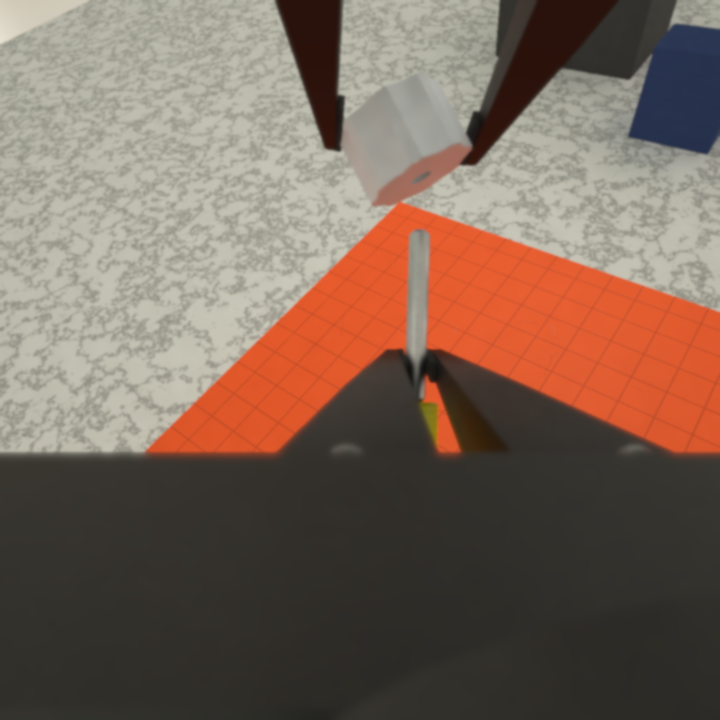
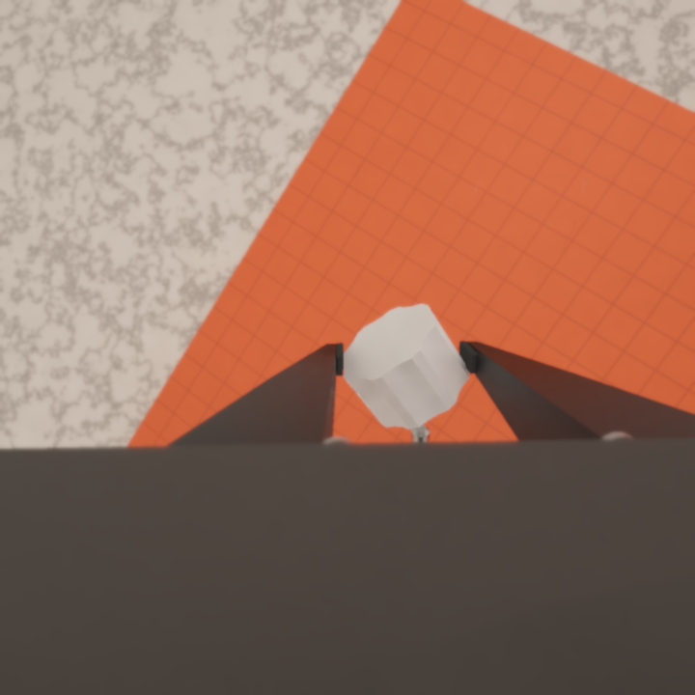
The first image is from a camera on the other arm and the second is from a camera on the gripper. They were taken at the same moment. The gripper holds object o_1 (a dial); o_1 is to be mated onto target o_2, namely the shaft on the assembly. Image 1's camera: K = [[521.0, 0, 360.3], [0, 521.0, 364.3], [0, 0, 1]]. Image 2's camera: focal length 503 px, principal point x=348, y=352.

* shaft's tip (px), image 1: x=419, y=231
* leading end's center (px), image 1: x=421, y=177
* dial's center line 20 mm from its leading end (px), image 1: x=388, y=114
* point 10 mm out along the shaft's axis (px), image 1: x=420, y=195
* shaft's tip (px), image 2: x=420, y=427
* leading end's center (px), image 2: x=421, y=389
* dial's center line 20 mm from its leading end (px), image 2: x=387, y=342
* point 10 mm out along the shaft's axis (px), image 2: x=420, y=403
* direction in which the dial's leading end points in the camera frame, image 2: [0.55, 0.70, 0.45]
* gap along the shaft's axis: 15.2 mm
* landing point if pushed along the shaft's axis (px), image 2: x=420, y=427
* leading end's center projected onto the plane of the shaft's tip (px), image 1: x=419, y=231
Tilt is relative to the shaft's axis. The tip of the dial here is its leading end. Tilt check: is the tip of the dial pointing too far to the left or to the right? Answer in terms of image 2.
right
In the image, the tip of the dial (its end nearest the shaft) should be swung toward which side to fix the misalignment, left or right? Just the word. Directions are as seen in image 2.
left
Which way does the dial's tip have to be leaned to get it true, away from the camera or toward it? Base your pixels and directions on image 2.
Toward
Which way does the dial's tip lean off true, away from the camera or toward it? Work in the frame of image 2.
Away
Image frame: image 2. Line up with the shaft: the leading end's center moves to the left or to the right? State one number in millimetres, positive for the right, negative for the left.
0.0
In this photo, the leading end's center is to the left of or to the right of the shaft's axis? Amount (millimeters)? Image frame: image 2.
0.0 mm
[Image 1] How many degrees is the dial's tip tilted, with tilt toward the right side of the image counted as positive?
29°
